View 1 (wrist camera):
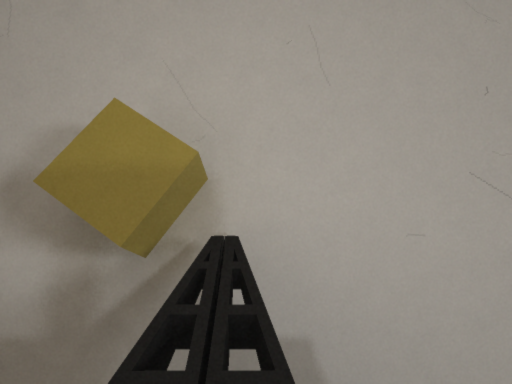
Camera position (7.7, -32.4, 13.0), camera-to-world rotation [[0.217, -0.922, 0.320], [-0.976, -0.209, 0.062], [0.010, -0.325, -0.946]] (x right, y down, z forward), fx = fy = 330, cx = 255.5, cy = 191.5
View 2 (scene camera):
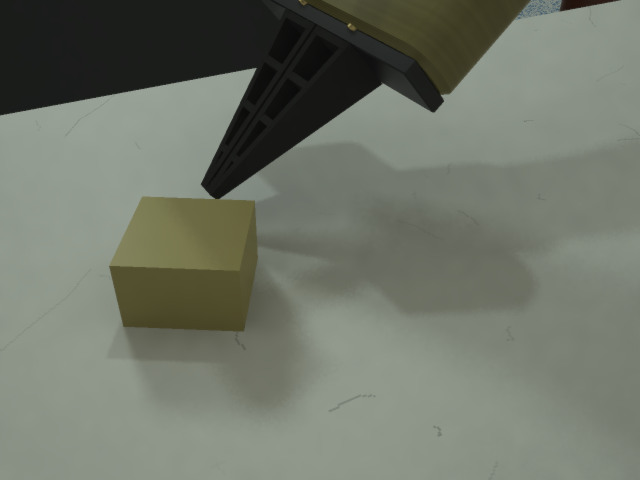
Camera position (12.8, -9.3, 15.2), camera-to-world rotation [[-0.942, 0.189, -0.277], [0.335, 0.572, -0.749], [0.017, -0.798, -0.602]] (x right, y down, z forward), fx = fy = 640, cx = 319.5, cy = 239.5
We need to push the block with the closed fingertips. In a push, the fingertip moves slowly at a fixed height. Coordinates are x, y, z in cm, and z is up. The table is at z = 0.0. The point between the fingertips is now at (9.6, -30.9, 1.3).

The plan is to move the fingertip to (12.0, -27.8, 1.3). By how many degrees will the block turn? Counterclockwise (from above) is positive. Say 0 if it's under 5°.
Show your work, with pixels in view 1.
The push goes from (225, 240) to (163, 162).
In view 1, it goes mostly up.
The center of mass is at (130, 180).
The push's line passes right of the center of mass.
Pushing up, right of the center of mass, turns it counterclockwise.
Answer: 21

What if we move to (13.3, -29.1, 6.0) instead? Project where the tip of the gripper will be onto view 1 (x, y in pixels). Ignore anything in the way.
(178, 56)

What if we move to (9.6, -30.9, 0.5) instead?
(226, 244)

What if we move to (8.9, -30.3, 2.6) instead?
(195, 251)
